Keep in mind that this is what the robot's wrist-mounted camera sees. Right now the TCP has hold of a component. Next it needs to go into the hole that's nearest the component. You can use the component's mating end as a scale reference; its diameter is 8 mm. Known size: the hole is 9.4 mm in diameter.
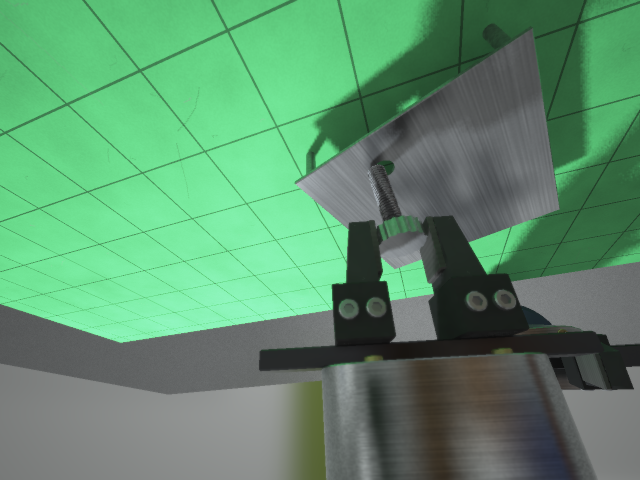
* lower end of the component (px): (376, 170)
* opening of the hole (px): (384, 168)
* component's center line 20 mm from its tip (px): (387, 205)
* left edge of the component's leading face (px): (367, 173)
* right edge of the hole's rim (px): (394, 165)
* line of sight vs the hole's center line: 41°
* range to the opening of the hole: 13.4 cm
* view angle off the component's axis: 48°
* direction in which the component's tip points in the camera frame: [-0.14, -0.84, 0.53]
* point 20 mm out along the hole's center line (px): (392, 200)
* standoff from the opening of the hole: 1.8 mm
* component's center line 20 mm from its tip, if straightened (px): (383, 203)
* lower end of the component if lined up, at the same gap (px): (384, 171)
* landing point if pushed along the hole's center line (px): (375, 168)
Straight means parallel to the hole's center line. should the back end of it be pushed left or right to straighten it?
left
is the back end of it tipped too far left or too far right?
right
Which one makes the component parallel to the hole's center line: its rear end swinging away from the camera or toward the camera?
toward
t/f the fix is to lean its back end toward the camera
true
